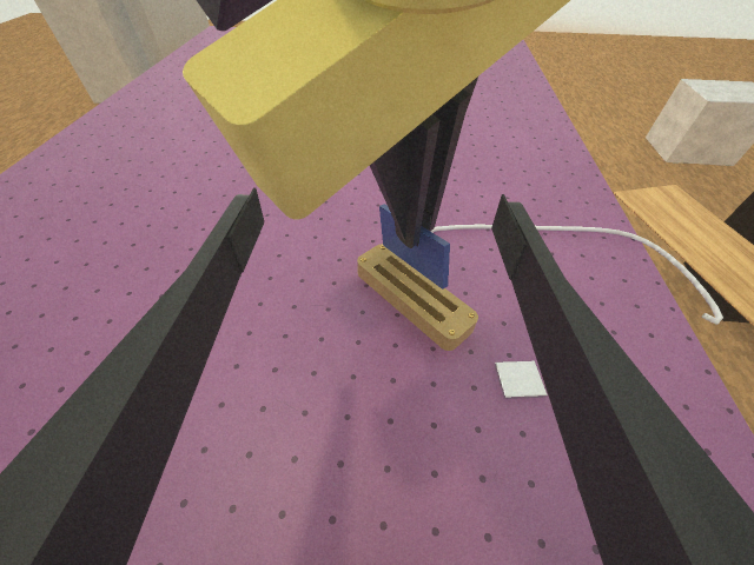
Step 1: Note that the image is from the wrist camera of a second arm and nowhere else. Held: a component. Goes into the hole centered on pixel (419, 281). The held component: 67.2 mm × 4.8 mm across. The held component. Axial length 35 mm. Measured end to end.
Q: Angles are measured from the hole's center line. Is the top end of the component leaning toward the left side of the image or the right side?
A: Left side
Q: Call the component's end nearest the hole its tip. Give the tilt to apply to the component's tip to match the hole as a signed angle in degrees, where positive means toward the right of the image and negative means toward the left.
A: -7°
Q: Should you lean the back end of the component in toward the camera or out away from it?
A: toward
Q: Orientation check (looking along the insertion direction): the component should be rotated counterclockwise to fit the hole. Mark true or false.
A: True
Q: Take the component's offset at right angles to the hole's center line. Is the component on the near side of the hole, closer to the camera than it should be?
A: No
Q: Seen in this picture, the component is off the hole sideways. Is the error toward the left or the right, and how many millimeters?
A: Toward the left, 6.9 mm
